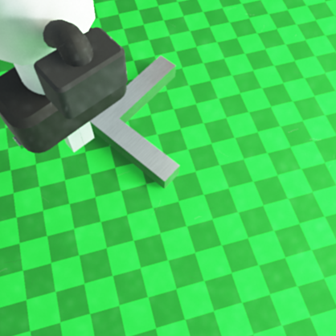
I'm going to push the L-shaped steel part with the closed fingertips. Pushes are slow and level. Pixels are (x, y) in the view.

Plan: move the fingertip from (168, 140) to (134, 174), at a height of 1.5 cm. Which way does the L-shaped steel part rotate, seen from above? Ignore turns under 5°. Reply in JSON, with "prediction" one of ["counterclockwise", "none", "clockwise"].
{"prediction": "clockwise"}
